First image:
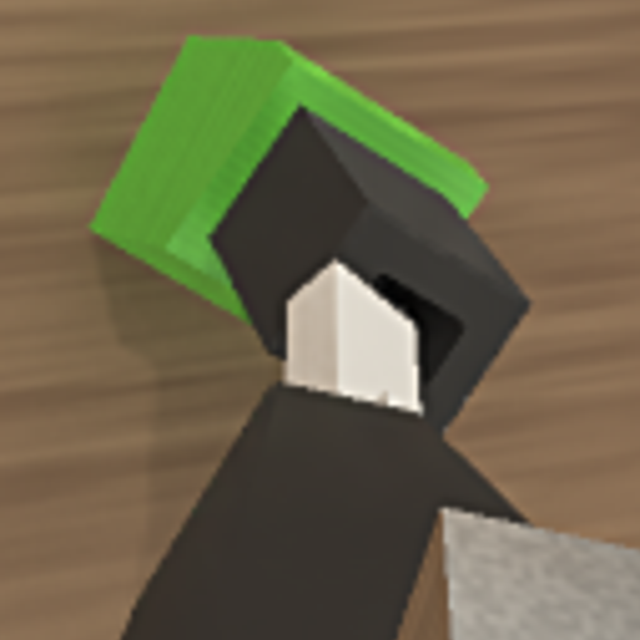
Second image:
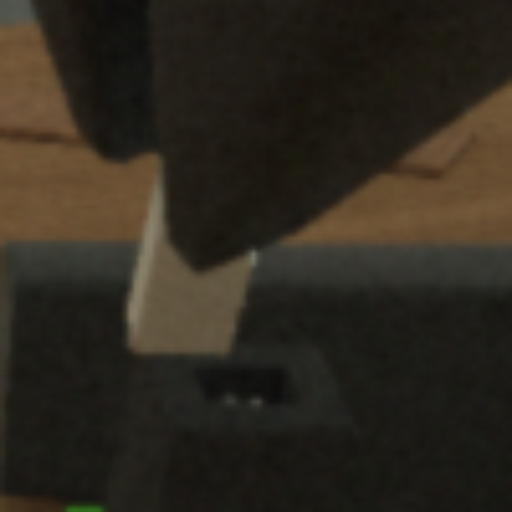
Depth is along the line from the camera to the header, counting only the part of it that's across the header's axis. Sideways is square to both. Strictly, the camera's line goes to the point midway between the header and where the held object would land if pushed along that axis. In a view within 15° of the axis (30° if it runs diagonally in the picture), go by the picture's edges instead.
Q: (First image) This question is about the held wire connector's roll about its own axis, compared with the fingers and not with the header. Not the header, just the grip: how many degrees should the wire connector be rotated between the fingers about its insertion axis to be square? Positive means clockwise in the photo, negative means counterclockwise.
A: -30°

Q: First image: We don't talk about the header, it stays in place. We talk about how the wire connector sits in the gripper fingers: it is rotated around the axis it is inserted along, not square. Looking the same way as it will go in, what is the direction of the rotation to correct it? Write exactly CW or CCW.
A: CCW

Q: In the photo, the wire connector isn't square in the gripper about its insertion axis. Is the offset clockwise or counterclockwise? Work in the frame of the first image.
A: Clockwise

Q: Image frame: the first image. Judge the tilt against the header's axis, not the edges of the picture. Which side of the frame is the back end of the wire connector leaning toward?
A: Left

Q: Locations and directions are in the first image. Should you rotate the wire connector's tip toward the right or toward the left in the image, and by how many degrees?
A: Toward the left, 18°

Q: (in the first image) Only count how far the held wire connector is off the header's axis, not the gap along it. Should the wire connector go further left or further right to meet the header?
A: right

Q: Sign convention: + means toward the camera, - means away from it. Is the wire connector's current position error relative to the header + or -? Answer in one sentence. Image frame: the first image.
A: The error is +.

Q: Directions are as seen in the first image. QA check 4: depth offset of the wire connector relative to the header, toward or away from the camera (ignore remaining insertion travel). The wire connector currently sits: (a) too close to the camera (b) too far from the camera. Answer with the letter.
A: a

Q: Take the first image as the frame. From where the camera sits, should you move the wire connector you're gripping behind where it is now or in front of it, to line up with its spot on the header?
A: Behind

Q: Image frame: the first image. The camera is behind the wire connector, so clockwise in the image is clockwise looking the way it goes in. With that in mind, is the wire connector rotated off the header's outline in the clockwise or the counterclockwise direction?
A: It's rotated off in the clockwise direction.
